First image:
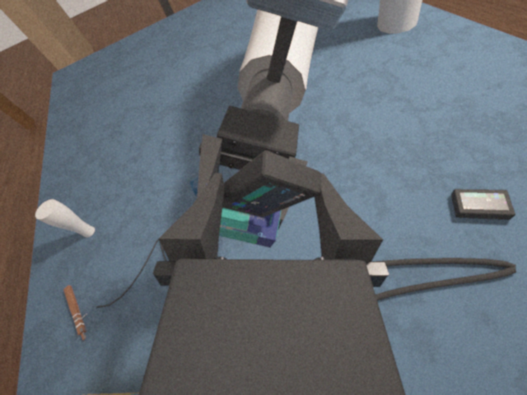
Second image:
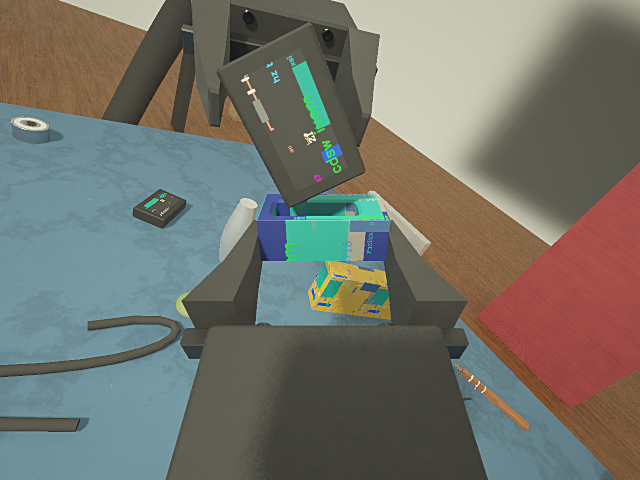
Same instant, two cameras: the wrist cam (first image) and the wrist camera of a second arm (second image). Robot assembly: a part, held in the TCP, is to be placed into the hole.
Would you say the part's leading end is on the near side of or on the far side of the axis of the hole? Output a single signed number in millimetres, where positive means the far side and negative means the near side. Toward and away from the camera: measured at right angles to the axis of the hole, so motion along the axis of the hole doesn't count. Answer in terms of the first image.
0

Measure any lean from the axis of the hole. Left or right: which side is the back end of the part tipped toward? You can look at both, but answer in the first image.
Right

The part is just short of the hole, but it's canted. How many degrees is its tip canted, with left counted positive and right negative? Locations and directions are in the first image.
+23°

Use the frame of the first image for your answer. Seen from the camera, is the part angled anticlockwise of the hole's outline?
Yes

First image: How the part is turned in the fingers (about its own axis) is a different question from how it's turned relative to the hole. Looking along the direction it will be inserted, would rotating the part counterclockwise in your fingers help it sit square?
Yes
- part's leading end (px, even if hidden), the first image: (241, 202)
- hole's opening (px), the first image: (245, 210)
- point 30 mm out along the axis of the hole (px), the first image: (251, 190)
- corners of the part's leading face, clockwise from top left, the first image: (217, 187), (264, 200), (263, 216), (215, 205)
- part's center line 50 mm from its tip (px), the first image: (293, 174)
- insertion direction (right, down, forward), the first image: [-0.17, 0.41, 0.90]
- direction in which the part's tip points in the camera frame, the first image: [-0.54, 0.27, 0.80]
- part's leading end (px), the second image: (324, 186)
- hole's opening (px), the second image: (315, 207)
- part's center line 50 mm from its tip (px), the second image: (264, 52)
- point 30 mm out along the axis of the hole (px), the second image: (315, 132)
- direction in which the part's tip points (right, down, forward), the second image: [0.40, 0.79, 0.46]
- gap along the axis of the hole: 9 mm
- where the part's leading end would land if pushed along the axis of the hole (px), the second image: (324, 207)
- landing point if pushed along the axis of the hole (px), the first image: (240, 208)
